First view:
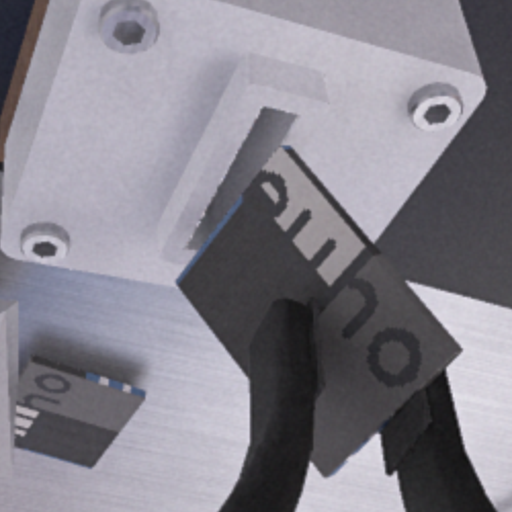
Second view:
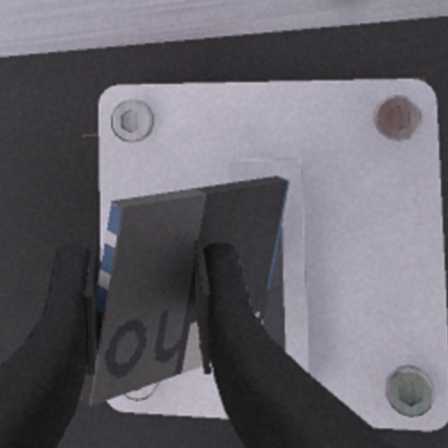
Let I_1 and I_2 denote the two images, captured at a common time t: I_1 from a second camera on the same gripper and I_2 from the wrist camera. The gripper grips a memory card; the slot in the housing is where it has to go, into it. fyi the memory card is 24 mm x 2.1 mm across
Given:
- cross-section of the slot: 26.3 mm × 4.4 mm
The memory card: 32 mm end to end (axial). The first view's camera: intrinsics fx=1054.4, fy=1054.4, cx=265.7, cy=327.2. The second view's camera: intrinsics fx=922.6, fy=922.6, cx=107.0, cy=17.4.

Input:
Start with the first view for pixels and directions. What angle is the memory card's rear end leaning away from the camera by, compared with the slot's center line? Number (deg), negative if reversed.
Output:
15
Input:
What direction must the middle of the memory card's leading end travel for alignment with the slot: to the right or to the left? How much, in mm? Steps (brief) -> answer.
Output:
Leading end at (229, 215), slot at (237, 187)
Gap along the axis ≈ 2.5 mm
Pushed straight in, it lands at (227, 200)
Its miss has a component of 11.8 px to the left
Scale that way ≈ 8.09 px/mm
Offset = 11.8 / 8.09 = 1.5 mm
Answer: Right, 1.5 mm
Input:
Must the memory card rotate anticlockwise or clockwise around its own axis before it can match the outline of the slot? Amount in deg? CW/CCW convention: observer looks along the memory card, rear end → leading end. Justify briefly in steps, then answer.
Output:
Across its leading end, its midline runs from (178, 280) to (284, 144)
Matched to the slot, that would run from (196, 275) to (266, 147)
So it's rolled about 15° clockwise
Answer: Anticlockwise, 15 deg
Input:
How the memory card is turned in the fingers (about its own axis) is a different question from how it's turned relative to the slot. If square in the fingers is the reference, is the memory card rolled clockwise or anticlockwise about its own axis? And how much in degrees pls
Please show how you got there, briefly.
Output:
Across its leading end, its midline runs from (178, 280) to (284, 144)
Square in the fingers, that would run from (195, 275) to (267, 147)
So it's rolled about 15° clockwise
Answer: Clockwise, 15 deg
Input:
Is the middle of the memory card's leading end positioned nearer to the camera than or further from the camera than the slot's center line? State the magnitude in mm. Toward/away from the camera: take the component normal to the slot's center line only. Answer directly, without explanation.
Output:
Further, 2.1 mm
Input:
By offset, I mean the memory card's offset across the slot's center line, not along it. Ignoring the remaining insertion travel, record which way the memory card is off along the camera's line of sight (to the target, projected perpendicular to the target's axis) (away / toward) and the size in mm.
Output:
Away, 2.1 mm
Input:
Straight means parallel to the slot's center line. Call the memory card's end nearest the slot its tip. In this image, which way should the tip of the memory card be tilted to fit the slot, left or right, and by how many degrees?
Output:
Right, 30 degrees
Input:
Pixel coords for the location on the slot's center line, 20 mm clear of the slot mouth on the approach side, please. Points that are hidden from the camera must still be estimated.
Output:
(253, 319)
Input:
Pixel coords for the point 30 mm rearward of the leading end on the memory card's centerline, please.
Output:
(380, 404)
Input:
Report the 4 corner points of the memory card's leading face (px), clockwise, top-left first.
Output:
(279, 144), (289, 144), (184, 279), (173, 281)
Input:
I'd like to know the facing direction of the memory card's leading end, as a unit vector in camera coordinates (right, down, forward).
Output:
[-0.59, -0.75, 0.29]
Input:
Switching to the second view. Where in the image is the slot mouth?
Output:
(267, 276)
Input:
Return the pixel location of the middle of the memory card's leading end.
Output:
(268, 261)
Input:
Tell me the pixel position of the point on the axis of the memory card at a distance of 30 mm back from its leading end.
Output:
(112, 301)
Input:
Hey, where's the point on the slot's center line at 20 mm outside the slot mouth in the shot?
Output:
(256, 307)
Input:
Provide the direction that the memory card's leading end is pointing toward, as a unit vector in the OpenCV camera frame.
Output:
[0.72, 0.03, 0.69]
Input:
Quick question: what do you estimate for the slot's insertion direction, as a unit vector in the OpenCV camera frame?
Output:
[0.23, 0.08, 0.97]
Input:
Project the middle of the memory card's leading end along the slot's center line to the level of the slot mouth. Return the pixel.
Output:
(269, 258)
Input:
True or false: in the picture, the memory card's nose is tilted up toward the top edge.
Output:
True
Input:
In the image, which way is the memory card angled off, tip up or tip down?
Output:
Tip up
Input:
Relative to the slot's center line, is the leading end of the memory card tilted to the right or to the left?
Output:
Right
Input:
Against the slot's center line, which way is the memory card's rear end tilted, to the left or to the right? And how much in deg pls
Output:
Left, 33 deg
